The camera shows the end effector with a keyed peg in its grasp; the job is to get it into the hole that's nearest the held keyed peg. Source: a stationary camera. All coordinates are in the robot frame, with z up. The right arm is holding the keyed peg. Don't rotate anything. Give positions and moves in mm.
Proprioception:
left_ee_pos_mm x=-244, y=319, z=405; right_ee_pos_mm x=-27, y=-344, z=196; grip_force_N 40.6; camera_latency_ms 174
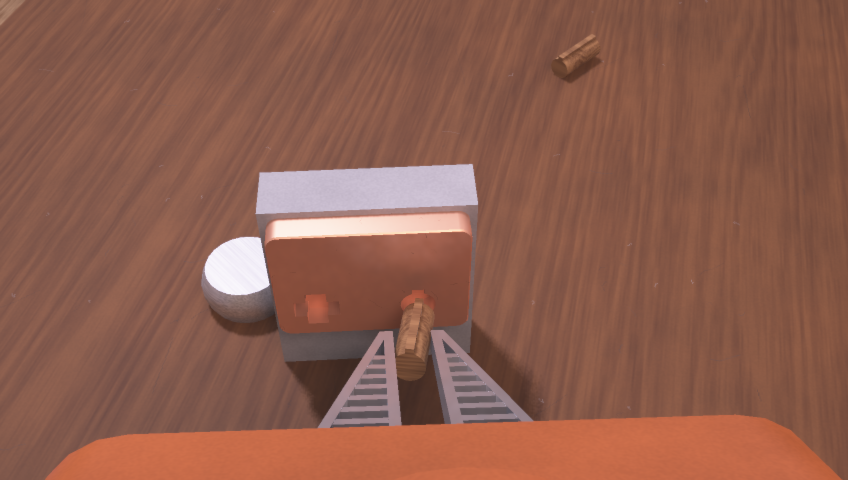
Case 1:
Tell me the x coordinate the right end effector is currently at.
-27
